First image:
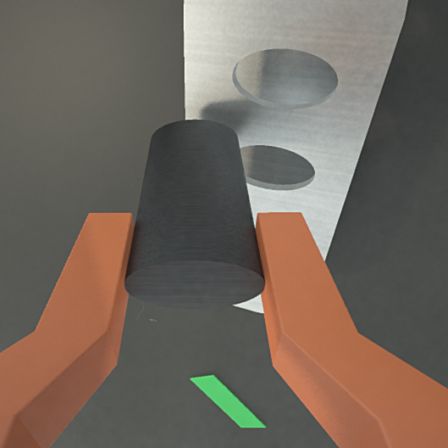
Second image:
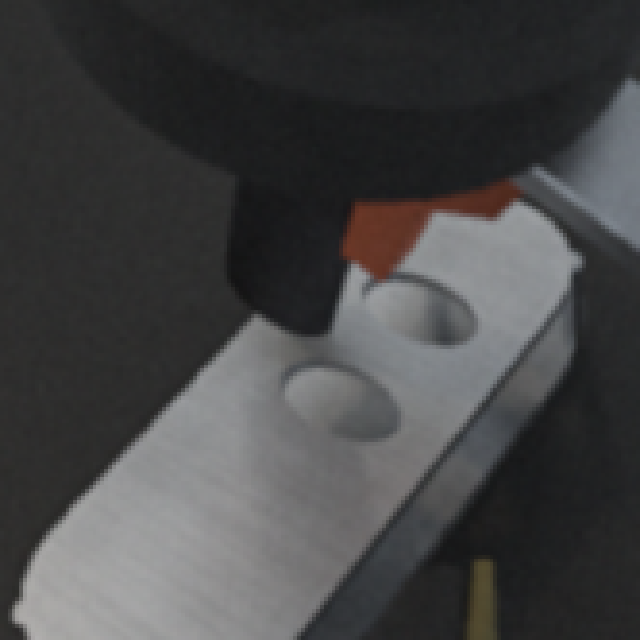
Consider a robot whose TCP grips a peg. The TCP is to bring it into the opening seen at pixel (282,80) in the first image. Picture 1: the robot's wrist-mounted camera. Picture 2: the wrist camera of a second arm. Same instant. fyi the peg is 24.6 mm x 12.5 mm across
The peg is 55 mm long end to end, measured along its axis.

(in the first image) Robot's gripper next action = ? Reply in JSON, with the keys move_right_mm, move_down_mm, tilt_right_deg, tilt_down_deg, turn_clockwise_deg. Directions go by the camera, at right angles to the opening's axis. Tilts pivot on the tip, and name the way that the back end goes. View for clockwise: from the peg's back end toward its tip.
{"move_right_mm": 20.4, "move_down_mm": -16.2, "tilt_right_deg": -20, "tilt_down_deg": 0, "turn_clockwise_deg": 0}
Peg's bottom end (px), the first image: [194, 141]
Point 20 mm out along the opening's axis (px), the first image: [265, 110]
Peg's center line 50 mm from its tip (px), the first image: [194, 267]
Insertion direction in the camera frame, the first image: [0.37, -0.64, 0.68]
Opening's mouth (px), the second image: [419, 308]
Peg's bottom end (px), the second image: [279, 293]
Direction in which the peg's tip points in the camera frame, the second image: [-0.27, 0.46, 0.85]
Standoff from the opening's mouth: 8.4 mm
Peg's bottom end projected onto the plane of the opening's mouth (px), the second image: [287, 319]
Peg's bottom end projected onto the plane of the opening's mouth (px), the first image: [204, 128]
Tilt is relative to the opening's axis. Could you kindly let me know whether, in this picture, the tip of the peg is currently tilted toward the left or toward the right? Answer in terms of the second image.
The tip is tilted toward the left.
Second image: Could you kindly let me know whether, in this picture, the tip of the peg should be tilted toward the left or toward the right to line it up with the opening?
The tip should be tilted toward the right.
